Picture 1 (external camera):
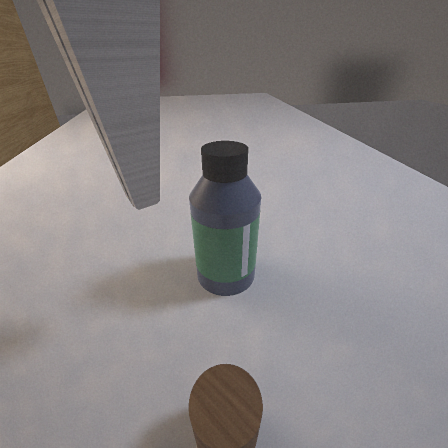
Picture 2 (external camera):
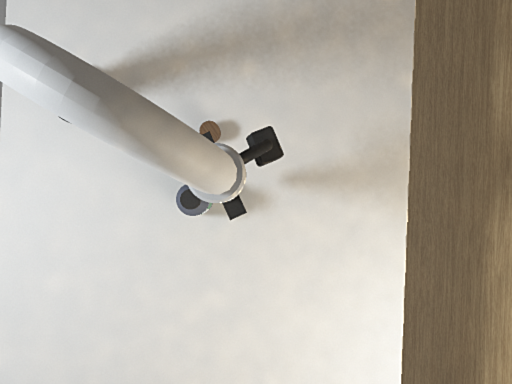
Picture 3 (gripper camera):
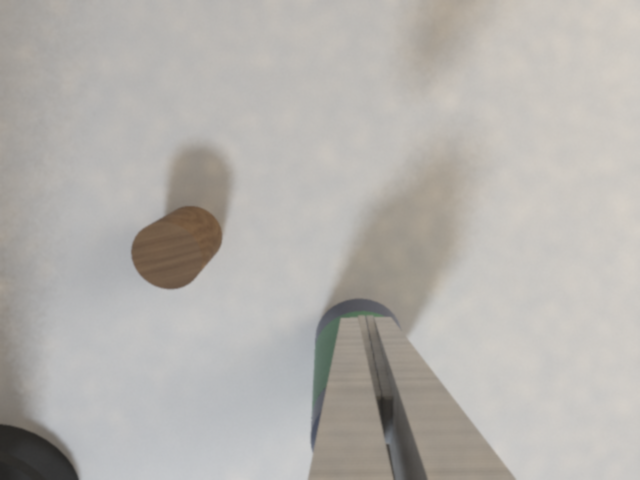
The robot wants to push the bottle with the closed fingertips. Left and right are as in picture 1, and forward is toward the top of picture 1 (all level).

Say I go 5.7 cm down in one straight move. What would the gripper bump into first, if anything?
Nothing
